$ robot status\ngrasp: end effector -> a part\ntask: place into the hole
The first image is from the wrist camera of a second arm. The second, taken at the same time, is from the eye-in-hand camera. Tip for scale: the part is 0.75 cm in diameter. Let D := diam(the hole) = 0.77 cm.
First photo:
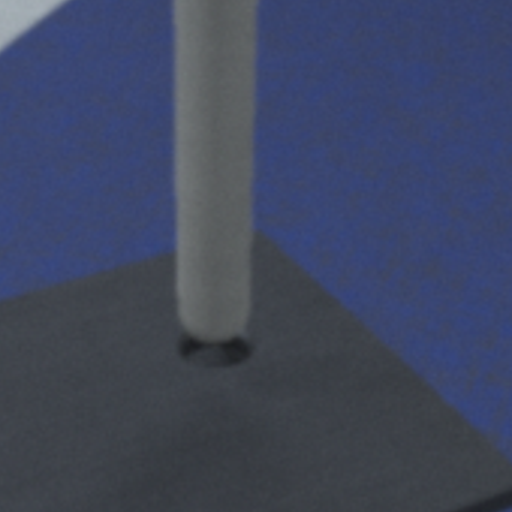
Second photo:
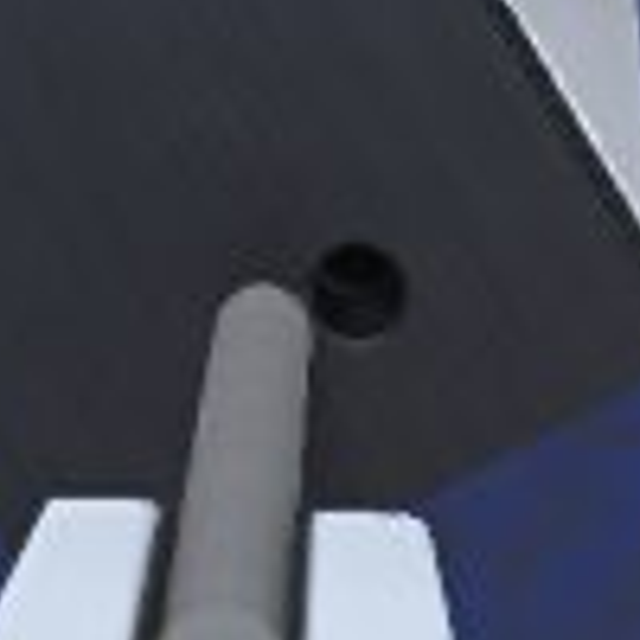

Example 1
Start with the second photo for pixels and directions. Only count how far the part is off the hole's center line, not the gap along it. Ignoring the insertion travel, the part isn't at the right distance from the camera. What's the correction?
Bring it closer to the camera.
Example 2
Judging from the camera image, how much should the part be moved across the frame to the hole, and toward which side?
7.3 mm toward the right
